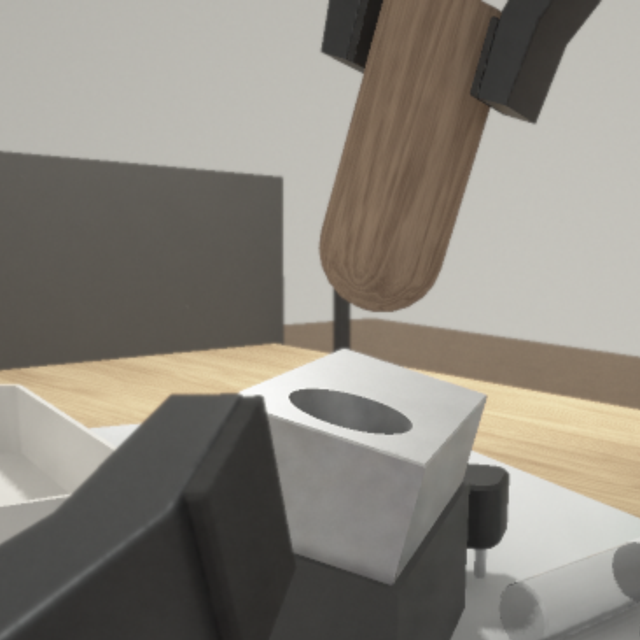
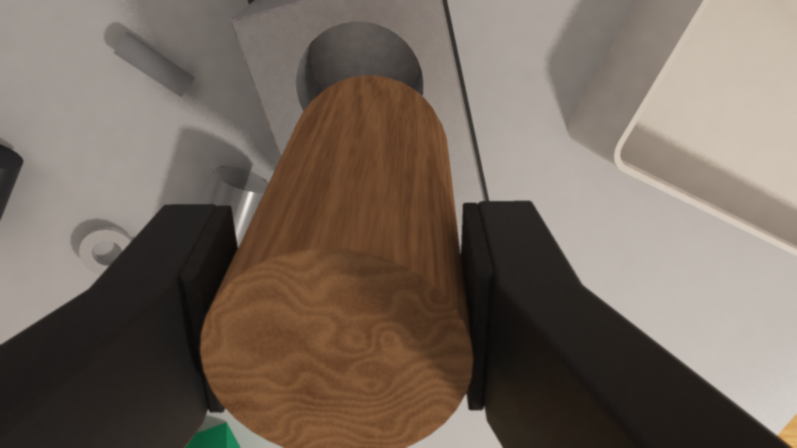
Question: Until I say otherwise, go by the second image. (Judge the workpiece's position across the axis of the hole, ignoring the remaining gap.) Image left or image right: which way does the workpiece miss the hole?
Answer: Image right
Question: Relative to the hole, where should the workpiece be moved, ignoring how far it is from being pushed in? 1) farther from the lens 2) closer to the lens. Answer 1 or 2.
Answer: 2
